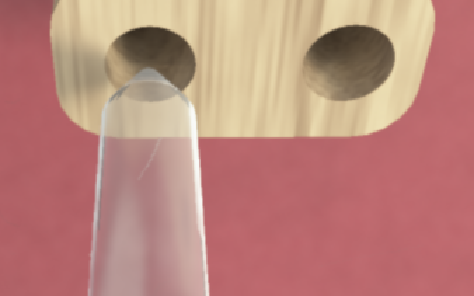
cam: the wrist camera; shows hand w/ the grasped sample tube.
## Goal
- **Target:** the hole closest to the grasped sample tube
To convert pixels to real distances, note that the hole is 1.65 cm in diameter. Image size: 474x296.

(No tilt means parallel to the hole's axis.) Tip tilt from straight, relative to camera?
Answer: 6° away from the camera.
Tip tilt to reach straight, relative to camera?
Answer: 6° toward the camera.
